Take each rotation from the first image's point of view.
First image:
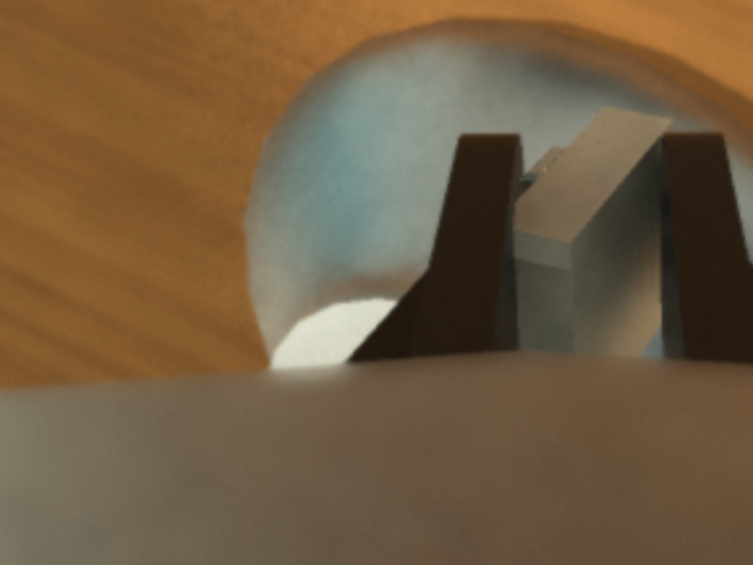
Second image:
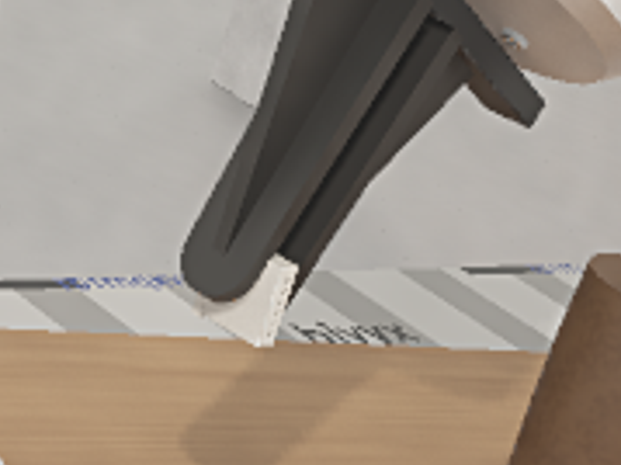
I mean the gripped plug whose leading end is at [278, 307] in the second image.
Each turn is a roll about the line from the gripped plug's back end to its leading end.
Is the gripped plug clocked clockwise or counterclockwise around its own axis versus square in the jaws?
Clockwise
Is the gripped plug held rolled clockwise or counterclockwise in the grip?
Clockwise
